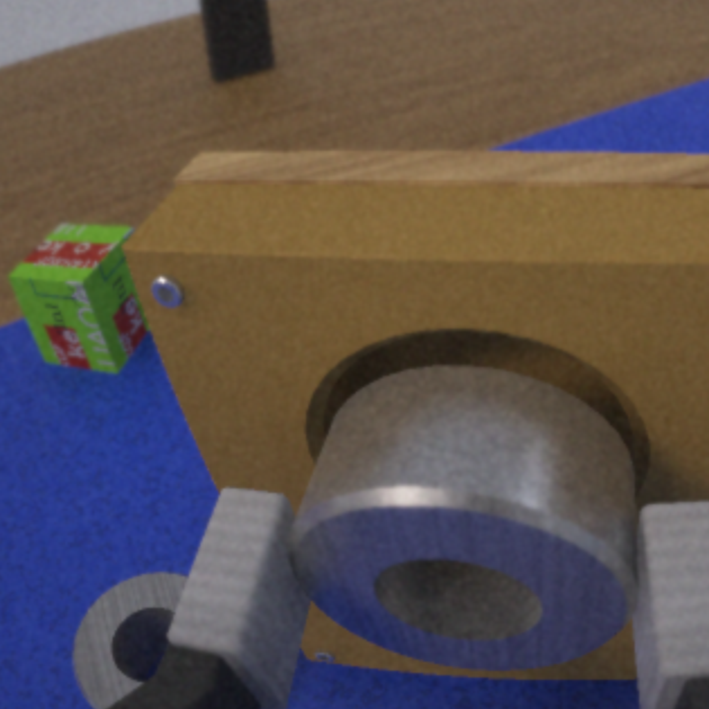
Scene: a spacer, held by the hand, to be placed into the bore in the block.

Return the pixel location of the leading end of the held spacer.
(477, 479)

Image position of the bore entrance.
(474, 462)

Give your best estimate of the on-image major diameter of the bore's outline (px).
315 px

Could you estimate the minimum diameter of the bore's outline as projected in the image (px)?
204 px

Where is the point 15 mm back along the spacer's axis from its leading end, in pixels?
(461, 579)

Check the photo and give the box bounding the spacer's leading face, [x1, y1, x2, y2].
[328, 365, 633, 562]

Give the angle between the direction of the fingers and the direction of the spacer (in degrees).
4°

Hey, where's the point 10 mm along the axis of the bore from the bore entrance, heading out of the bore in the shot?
(467, 524)

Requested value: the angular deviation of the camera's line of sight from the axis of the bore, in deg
50°

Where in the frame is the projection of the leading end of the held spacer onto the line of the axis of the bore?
(472, 483)

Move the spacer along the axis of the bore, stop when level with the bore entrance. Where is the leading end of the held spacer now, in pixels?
(480, 458)

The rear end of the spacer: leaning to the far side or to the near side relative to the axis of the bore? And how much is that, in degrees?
0°

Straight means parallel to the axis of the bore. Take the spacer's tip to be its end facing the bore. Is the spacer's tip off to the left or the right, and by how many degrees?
The right, 2°

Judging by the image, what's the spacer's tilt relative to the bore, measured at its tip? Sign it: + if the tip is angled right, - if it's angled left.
2°

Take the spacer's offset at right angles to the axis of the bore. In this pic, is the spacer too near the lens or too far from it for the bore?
Too near

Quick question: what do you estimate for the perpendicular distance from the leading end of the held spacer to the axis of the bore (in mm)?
1.1 mm
